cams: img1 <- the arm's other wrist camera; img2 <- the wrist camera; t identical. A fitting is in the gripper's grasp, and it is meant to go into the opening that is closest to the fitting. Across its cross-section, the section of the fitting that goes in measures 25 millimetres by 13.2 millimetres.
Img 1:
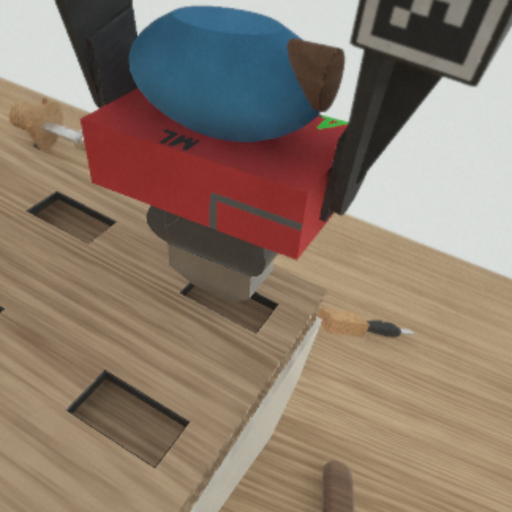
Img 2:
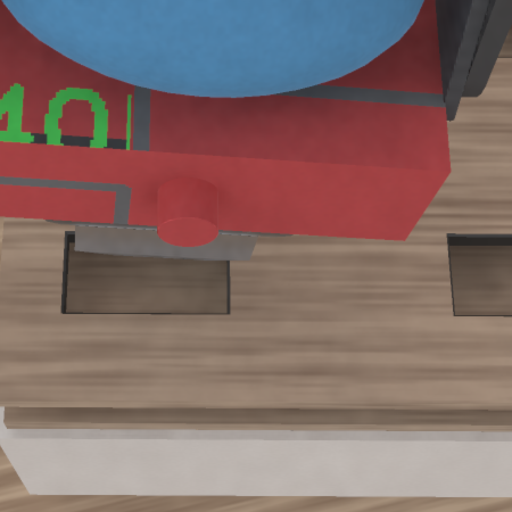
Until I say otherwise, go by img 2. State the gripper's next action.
Swing the fitting's back end 6° to the left, pivoting on its leading end. Shift the fitting 2.4 mm to the left and 2.7 mm toward the viewer. Then guide it straight in.
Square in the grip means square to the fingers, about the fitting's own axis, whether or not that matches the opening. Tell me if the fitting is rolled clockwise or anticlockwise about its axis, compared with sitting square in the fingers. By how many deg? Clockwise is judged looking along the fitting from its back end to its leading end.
0°
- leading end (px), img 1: (220, 285)
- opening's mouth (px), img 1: (229, 298)
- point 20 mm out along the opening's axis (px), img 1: (238, 247)
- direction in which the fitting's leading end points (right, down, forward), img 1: [-0.02, 0.70, 0.72]
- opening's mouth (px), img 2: (146, 272)
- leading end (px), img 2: (159, 235)
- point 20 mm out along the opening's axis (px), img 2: (140, 206)
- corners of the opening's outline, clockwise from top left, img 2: (67, 233), (227, 234), (227, 312), (63, 311)
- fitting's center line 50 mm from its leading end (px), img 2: (200, 9)
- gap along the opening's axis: 6.4 mm
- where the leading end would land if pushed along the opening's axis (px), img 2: (160, 255)
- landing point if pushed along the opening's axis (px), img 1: (218, 301)
